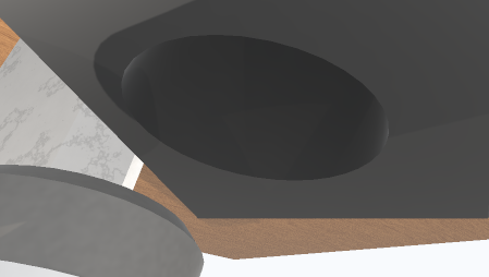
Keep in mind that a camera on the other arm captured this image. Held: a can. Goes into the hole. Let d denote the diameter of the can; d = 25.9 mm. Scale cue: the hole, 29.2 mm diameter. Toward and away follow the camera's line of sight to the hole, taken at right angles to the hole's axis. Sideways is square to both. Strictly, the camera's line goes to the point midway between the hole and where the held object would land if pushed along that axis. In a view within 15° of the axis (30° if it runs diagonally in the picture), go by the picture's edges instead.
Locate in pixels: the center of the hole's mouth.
(262, 121)
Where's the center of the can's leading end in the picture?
(75, 225)
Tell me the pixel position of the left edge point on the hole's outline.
(122, 78)
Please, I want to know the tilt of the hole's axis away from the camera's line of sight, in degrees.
60°
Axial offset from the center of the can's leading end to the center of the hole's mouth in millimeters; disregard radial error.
11 mm
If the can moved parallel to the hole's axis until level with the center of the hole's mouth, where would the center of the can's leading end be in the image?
(131, 128)
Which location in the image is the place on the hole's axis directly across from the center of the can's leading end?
(227, 219)
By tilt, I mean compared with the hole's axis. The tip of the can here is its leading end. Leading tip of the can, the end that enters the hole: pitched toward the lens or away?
Away
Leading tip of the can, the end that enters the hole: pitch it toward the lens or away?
Toward the lens
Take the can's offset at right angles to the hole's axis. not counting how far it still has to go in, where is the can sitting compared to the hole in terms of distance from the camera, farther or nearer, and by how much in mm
farther, 10 mm
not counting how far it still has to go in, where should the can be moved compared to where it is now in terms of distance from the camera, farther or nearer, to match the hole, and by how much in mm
nearer, 10 mm
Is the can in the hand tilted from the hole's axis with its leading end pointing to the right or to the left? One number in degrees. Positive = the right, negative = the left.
2
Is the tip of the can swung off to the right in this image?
Yes.
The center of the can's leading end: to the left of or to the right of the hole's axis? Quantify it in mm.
Left, 13 mm
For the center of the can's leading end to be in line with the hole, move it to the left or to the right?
Right
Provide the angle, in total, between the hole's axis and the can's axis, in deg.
5°
